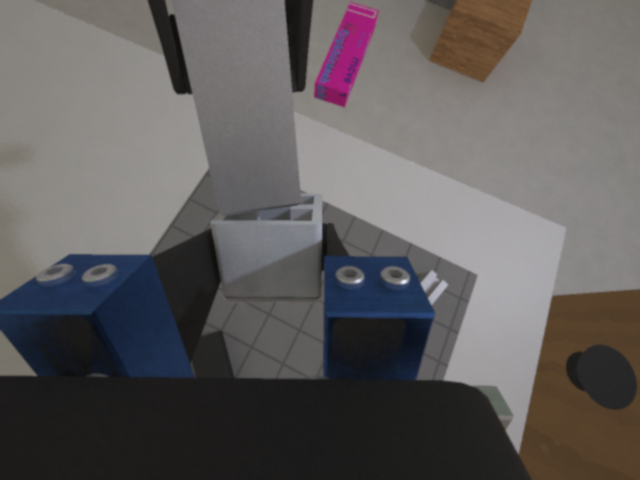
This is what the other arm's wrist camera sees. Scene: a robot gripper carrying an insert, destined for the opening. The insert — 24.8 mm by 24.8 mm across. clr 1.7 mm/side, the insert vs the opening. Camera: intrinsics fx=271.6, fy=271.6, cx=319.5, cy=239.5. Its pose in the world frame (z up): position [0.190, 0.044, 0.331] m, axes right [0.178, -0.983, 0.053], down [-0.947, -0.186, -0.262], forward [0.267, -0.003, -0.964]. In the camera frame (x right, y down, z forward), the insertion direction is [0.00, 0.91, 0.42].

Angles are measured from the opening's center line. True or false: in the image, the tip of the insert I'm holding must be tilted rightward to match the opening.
False
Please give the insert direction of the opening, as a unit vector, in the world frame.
[-0.74, -0.17, -0.65]
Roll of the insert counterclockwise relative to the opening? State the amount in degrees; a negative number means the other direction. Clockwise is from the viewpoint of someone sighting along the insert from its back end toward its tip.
17
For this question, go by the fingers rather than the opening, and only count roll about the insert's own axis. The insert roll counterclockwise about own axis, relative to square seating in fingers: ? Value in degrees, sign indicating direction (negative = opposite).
-7
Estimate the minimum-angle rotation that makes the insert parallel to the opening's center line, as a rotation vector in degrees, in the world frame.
[2, 0, -2]
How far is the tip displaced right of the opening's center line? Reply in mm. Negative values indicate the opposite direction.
-5
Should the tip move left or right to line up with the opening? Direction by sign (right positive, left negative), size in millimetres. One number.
5
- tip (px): (259, 200)
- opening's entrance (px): (274, 206)
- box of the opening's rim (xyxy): [225, 195, 314, 220]
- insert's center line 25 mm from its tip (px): (246, 122)
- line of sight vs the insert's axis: 74°
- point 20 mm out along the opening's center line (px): (270, 148)
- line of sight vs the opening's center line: 72°
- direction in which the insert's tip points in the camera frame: [0.05, 0.90, 0.43]
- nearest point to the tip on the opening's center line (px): (273, 198)
